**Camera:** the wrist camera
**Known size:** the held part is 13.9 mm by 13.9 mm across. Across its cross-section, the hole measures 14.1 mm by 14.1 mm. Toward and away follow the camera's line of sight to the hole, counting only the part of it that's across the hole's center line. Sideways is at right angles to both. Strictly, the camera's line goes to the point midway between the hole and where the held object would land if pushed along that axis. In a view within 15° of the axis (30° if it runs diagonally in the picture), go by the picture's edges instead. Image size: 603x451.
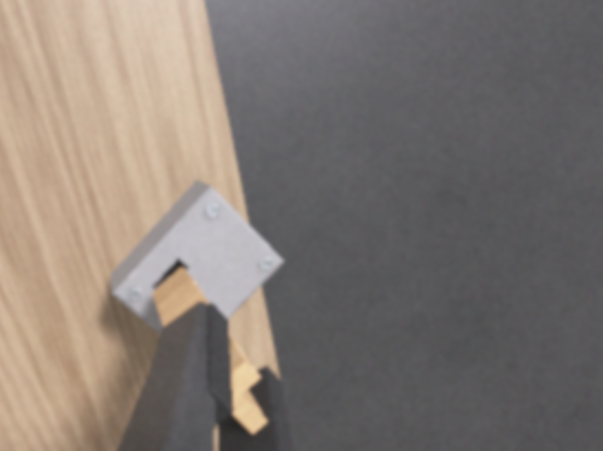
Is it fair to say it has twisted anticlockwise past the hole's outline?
No
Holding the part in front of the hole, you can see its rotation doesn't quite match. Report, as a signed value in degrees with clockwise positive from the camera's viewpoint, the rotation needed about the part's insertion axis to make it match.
-6 degrees
